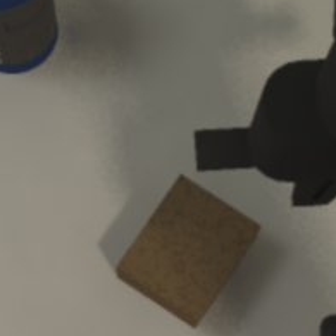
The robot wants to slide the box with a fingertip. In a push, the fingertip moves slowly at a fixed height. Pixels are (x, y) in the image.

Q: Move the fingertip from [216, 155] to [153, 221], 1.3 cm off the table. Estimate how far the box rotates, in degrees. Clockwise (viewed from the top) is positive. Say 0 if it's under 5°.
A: -35
